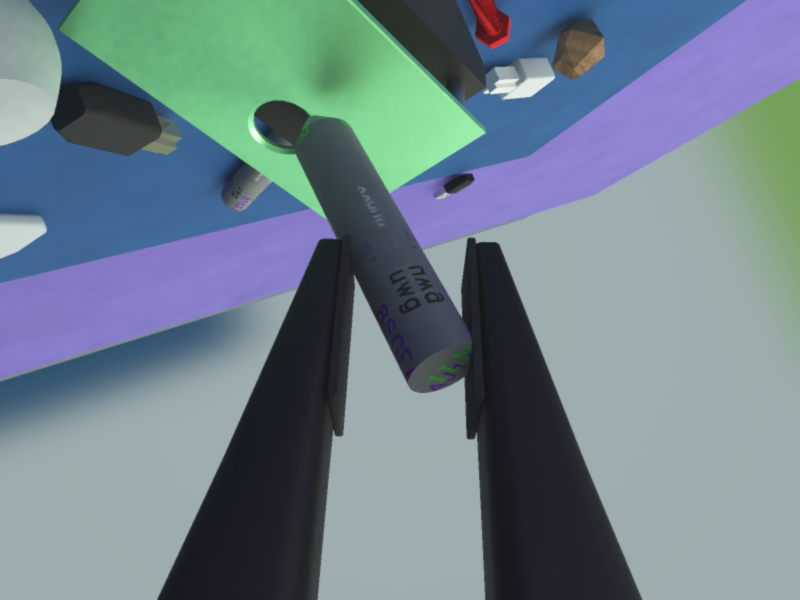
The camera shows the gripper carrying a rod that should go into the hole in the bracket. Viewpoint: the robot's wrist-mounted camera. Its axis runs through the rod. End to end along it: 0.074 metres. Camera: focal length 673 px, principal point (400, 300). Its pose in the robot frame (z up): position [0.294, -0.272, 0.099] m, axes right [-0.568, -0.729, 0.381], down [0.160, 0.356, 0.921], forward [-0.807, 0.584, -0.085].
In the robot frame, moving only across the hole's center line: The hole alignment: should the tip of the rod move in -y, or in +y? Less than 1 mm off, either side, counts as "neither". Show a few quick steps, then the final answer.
Move right ≈ -6.6 mm, along [-0.67, -0.50, 0.55]
Move away from the camera ≈ 9.1 mm, along [-0.39, 0.87, 0.32]
y: -6.6 × -0.5 + 9.1 × 0.87 = 11.2 mm
Answer: +y
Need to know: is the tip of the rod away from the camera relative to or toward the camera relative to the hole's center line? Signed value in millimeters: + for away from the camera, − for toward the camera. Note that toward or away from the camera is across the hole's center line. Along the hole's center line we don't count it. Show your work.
Tip at (313, 121), hole at (283, 128)
Gap along the axis ≈ 5.0 mm
Pushed straight in, it lands at (315, 107)
Its miss has a component of 28.5 px toward the camera
Scale that way ≈ 3.13 px/mm
Offset = 28.5 / 3.13 = 9.1 mm
Answer: -9.1
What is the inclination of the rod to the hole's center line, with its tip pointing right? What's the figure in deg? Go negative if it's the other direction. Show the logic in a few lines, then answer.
Tip at (313, 121)
50 mm back along its center line: (394, 273)
If it were straight, that would be at (277, 291)
The difference has a component of 108.1 px right
At about 5.1 px/mm, that's 108.1 / 5.1 = 21.2 mm
Its tail end leans asin(21.2 / 50) = 25° that way, so its tip points left
Answer: -25
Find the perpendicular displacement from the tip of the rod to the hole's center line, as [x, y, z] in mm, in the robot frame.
[0.9, 11.2, -0.8]
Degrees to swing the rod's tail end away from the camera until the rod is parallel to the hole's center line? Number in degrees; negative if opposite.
9
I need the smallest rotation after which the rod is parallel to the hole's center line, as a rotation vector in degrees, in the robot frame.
[-15, 18, 13]
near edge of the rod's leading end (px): (314, 115)
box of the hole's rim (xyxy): [252, 103, 313, 151]
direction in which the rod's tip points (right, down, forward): [-0.39, -0.74, 0.54]
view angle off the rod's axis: 41°
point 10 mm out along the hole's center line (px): (276, 155)
